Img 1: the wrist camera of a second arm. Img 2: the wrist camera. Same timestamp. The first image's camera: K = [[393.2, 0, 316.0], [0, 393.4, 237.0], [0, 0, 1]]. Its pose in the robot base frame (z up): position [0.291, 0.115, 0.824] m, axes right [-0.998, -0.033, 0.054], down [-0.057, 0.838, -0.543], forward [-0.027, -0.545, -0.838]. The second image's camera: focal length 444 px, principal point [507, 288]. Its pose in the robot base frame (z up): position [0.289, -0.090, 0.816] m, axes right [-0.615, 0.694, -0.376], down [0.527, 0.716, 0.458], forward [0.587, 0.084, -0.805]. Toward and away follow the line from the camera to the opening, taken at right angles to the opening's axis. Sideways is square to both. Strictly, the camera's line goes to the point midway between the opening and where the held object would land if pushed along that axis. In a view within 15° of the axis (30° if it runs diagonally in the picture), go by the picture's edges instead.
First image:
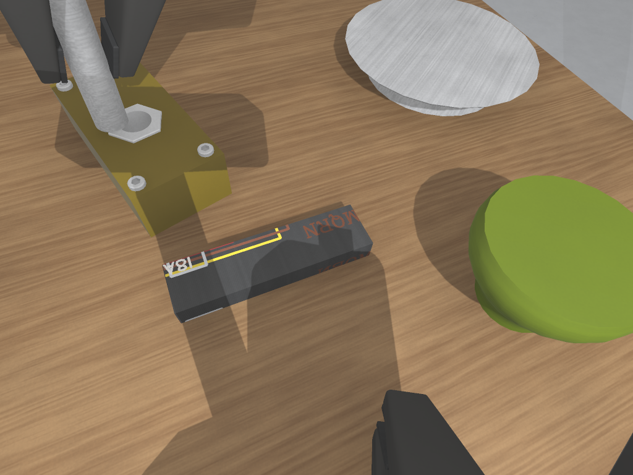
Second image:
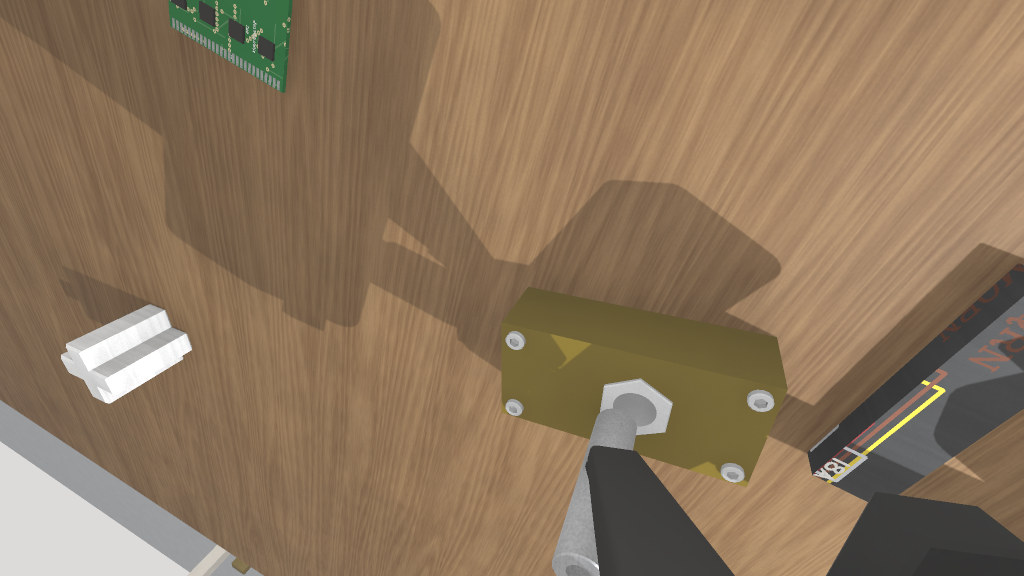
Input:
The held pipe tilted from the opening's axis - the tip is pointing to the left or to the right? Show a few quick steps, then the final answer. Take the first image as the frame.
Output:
Tip at [111, 121]
30 mm back along its center line: [86, 57]
If it were straight, that would be at [81, 58]
The difference has a component of 4.8 px to the right
At about 2.87 px/mm, that's 4.8 / 2.87 = 1.7 mm
Its tail end leans asin(1.7 / 30) = 3° that way, so its tip points to the left
Final answer: Left
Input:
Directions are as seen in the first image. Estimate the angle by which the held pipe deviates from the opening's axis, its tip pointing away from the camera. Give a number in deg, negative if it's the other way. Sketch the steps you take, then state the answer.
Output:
If it were straight, the held pipe would be seen about 53° from end-on
It's seen about 53° from end-on
Its tail end leans 53 - 53 = 0°
Final answer: 0
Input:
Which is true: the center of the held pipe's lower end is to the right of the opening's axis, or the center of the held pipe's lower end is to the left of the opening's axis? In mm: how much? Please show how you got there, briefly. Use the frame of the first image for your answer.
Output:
Tip at [111, 121], opening at [135, 121]
Gap along the axis ≈ 0.5 mm
Pushed straight in, it lands at [112, 122]
Its miss has a component of 21.5 px to the left
Scale that way ≈ 2.4 px/mm
Offset = 21.5 / 2.4 = 9.0 mm
Final answer: Left, 9.0 mm
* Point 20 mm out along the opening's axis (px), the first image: [118, 81]
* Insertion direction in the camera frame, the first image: [-0.05, 0.54, 0.84]
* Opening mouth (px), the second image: [634, 410]
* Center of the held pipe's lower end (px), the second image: [616, 424]
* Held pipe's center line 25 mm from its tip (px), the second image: [601, 481]
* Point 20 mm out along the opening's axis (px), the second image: [624, 456]
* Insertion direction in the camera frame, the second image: [0.38, -0.46, 0.81]
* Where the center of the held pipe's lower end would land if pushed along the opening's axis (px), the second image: [616, 423]
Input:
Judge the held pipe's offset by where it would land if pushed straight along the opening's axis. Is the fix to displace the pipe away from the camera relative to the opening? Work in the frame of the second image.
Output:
No
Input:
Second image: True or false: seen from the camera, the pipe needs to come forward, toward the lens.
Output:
True
